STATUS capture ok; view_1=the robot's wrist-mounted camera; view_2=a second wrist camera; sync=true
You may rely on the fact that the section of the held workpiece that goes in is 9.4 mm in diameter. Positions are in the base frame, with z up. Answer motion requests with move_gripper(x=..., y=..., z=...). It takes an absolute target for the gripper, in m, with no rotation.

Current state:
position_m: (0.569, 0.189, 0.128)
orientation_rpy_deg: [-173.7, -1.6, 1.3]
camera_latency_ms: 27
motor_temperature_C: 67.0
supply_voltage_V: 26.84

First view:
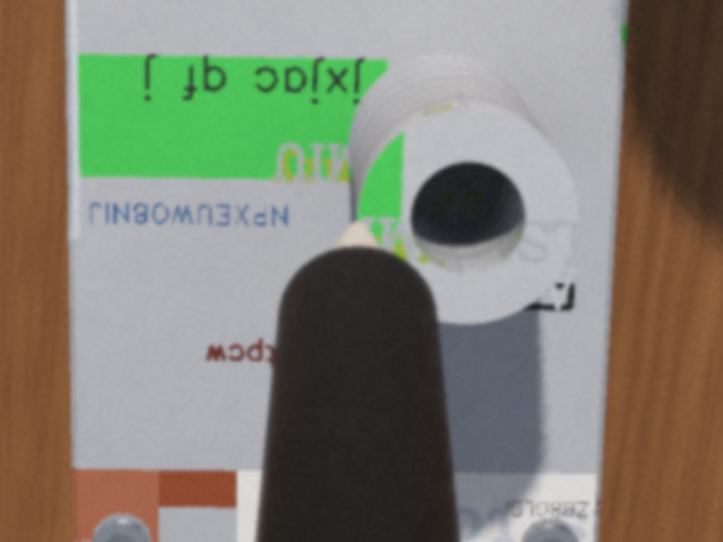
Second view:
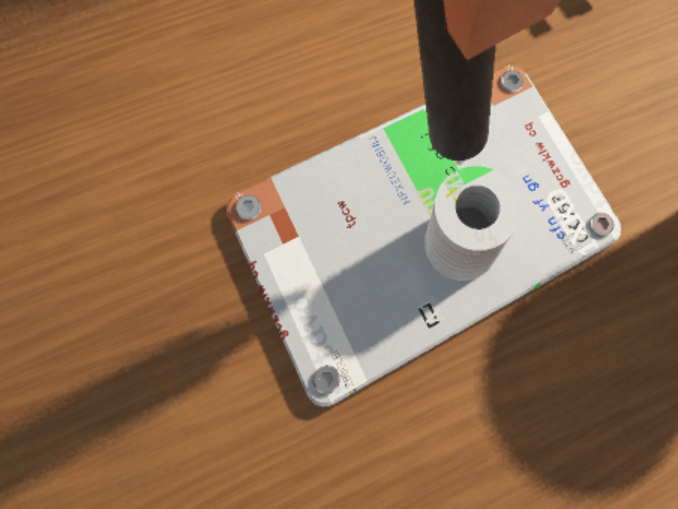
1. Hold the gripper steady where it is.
move_gripper(x=0.569, y=0.189, z=0.128)
